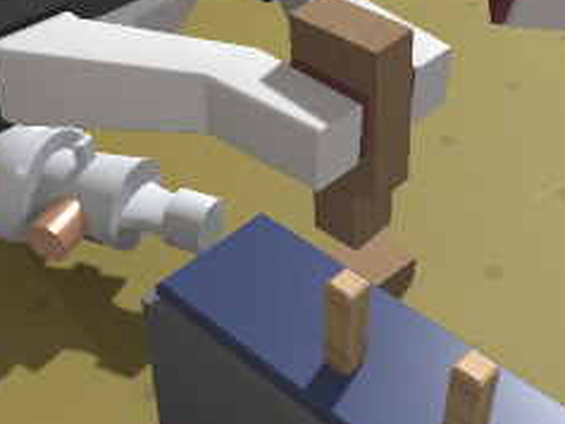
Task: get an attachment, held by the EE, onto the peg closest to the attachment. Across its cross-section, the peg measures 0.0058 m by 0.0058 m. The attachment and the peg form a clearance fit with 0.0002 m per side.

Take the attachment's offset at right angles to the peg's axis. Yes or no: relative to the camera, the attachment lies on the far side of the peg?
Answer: Yes
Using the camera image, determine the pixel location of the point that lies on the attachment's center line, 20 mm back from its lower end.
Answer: (351, 133)
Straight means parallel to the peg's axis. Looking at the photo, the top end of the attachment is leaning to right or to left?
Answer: left
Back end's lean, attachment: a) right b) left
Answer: b
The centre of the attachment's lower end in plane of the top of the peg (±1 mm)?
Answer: No
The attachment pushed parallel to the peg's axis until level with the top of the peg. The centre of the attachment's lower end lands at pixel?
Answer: (351, 266)
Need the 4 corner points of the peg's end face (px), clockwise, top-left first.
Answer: (329, 282), (346, 268), (366, 281), (349, 295)
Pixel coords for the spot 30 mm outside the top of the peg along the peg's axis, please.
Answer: (353, 147)
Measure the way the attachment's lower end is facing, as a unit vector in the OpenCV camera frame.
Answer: [0.01, 0.79, 0.61]
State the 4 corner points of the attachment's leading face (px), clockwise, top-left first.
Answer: (313, 226), (350, 197), (393, 221), (356, 252)
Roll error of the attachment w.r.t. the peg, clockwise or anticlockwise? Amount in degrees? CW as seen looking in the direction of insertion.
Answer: 0°
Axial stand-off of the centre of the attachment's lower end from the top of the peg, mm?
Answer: 10 mm
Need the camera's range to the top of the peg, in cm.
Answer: 16.5 cm
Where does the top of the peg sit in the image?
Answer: (348, 281)
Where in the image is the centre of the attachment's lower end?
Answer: (353, 224)
